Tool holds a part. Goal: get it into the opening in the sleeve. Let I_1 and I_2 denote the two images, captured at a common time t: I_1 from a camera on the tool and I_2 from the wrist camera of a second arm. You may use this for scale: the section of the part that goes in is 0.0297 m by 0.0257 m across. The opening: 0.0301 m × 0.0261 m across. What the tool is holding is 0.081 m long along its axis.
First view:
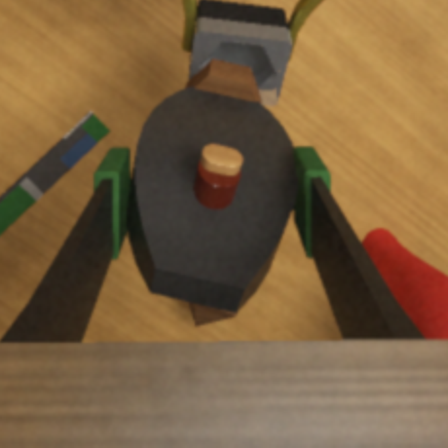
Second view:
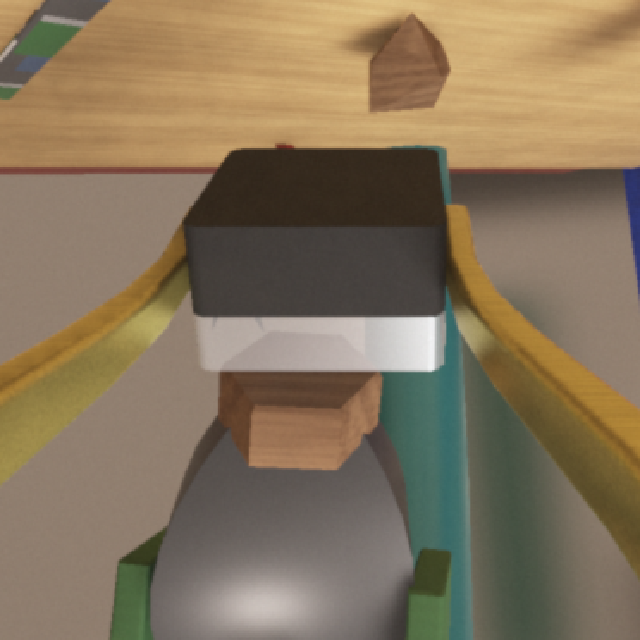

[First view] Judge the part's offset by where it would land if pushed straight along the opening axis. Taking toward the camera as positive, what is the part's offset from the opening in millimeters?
1.0 mm
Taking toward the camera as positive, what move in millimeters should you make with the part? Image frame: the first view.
-1.0 mm
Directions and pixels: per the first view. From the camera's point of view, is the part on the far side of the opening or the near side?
The near side
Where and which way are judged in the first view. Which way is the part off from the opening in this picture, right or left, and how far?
Left, 5.5 mm
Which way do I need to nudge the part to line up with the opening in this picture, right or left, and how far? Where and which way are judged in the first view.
Right, 5.5 mm
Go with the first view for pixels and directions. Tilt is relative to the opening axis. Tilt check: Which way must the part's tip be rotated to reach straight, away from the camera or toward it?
The tip must be rotated 5.1° toward the camera.
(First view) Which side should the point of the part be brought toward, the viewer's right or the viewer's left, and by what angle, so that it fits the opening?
The viewer's left, 4.9°
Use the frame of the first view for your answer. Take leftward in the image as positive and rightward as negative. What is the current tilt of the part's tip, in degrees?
-4.9°
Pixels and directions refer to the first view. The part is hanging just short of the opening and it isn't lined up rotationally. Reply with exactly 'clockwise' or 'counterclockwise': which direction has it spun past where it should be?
clockwise
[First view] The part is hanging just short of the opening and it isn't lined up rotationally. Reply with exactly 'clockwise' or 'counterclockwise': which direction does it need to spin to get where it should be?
counterclockwise
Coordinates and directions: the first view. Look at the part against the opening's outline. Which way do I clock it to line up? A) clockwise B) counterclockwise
B
